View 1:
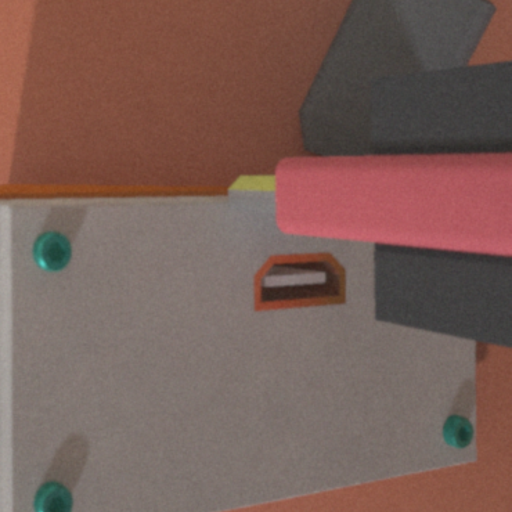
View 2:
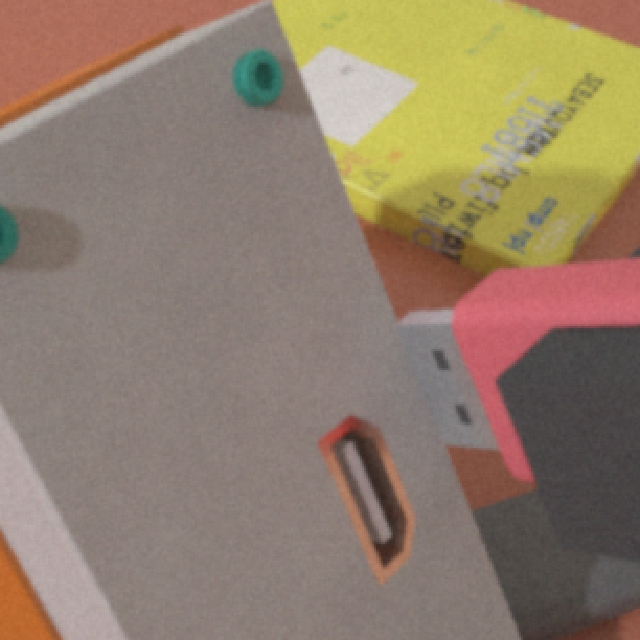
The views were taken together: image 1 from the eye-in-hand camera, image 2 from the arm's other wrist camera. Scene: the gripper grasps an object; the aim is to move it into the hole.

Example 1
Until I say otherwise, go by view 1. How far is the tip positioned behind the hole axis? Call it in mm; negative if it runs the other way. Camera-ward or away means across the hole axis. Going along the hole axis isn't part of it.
-7.5
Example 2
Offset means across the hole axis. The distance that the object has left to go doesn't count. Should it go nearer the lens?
No
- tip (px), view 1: x=267, y=191
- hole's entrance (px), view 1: x=300, y=280
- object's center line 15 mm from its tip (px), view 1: x=382, y=195
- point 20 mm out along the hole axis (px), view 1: x=469, y=308
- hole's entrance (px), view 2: x=373, y=494
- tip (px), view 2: x=431, y=374
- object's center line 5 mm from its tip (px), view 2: x=472, y=375
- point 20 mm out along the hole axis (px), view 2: x=554, y=526
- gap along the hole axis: 0.3 mm
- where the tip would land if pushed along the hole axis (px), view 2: x=429, y=374
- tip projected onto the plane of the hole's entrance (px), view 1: x=266, y=191
